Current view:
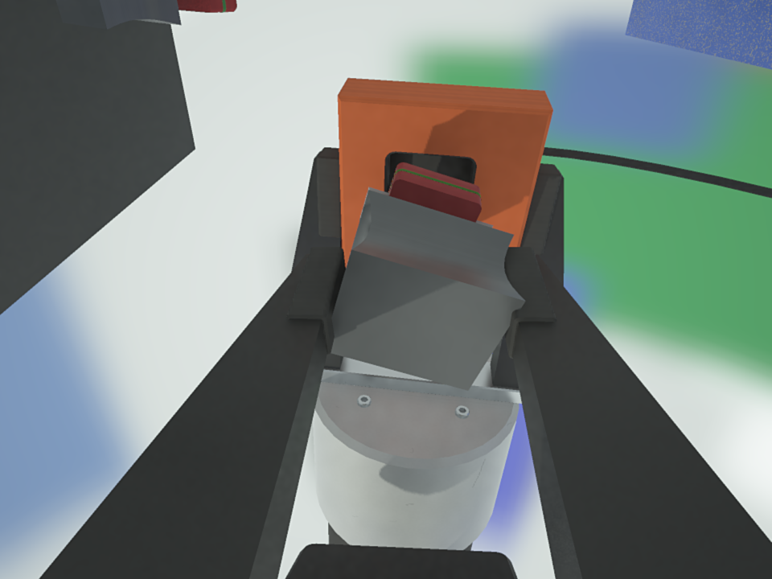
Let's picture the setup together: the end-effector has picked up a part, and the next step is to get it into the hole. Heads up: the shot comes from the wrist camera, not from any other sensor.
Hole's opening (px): (427, 195)
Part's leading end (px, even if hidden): (426, 208)
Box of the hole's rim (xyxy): [385, 153, 475, 234]
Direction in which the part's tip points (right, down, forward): [0.11, -0.63, 0.77]
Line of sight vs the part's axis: 30°
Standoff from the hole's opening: 7.1 mm
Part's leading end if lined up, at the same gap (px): (426, 208)
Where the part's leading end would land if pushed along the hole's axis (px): (427, 195)
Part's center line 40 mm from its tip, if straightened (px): (417, 307)
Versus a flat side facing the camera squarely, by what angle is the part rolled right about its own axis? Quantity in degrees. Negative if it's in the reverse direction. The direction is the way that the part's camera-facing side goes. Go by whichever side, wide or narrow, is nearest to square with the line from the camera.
14
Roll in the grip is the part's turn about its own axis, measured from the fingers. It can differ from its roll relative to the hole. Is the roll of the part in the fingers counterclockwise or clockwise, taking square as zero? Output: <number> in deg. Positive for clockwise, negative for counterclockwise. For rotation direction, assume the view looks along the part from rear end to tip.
18
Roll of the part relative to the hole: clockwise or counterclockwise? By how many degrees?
Clockwise, 14°
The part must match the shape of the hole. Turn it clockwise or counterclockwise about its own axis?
Counterclockwise
